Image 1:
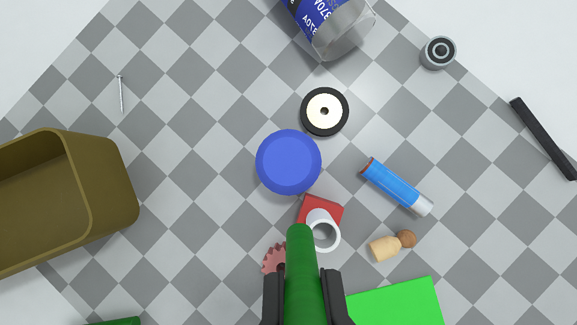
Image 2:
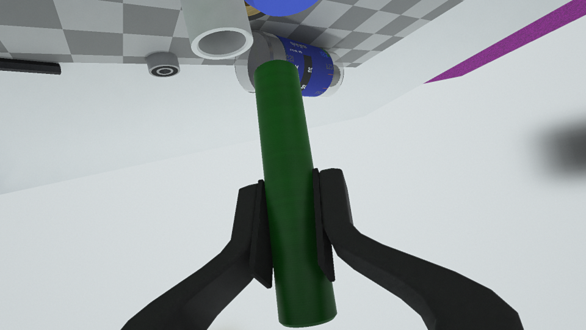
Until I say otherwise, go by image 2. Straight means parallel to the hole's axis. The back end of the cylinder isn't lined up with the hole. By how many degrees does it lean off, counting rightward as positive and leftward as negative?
-6°

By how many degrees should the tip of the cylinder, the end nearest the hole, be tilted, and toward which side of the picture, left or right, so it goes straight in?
6° to the left

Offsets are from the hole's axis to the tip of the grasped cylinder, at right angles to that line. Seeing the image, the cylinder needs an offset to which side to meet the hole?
The left

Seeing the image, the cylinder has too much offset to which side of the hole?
The right

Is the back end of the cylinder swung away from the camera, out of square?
No

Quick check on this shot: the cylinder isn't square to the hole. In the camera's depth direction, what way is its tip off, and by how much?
Away from the camera, 16°
